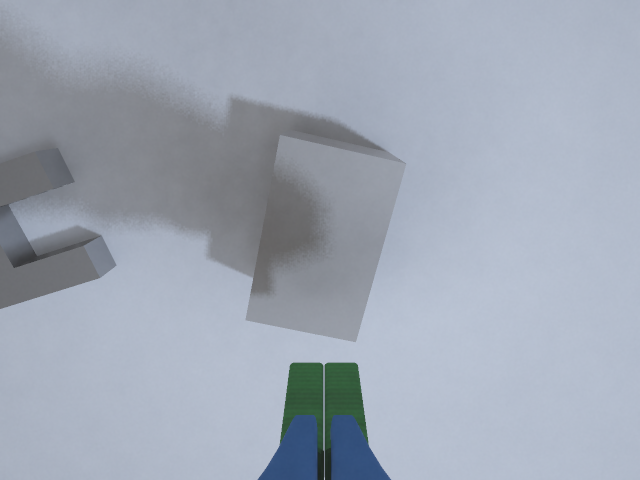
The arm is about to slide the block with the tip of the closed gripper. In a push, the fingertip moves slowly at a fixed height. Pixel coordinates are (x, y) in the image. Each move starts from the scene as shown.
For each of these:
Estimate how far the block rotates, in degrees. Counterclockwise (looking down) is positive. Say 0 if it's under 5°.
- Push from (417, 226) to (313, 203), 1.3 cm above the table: 30
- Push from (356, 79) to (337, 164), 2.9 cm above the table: 0
